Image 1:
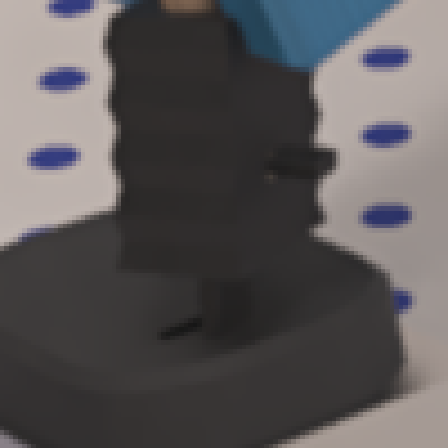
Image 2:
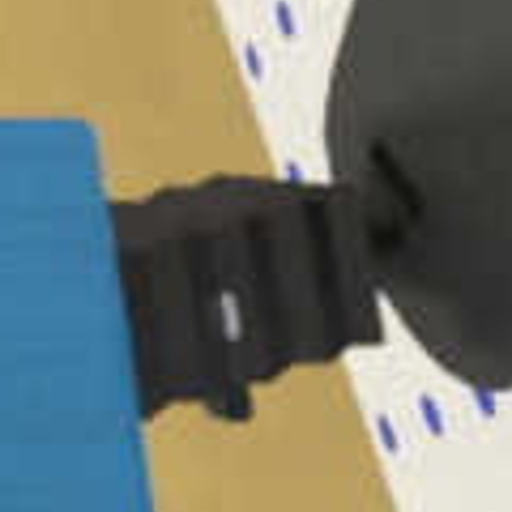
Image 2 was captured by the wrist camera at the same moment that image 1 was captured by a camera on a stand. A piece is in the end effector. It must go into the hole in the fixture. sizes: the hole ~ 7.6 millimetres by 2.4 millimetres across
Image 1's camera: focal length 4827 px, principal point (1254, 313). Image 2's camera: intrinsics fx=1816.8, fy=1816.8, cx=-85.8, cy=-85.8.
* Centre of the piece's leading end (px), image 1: (228, 326)
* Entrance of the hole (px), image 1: (199, 322)
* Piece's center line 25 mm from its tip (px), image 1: (212, 38)
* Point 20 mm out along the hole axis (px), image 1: (150, 103)
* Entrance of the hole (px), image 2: (395, 181)
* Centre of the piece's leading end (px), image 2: (375, 231)
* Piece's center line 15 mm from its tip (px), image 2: (205, 279)
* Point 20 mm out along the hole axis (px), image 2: (143, 210)
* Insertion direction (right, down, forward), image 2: [0.96, -0.06, 0.28]
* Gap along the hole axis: 0.6 mm
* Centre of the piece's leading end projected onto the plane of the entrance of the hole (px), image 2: (382, 231)
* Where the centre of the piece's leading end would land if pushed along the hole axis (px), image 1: (229, 332)
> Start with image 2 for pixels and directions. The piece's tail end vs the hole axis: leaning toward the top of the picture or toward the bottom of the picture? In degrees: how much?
Down, 7 deg
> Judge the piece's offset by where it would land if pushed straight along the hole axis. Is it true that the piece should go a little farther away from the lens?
No
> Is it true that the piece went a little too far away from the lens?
Yes
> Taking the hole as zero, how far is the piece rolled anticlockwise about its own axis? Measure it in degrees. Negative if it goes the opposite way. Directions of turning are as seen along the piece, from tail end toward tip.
38
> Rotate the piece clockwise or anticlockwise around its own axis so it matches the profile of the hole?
Clockwise
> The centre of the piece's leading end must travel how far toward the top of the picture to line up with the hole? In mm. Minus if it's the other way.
3.4
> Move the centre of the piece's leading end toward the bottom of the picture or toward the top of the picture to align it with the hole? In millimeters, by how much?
Up, 3.4 mm
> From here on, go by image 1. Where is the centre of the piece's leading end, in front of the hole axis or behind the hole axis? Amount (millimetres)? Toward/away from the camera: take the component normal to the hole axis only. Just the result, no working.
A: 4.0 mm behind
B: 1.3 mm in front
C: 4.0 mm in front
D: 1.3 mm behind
C
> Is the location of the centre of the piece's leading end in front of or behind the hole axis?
In front
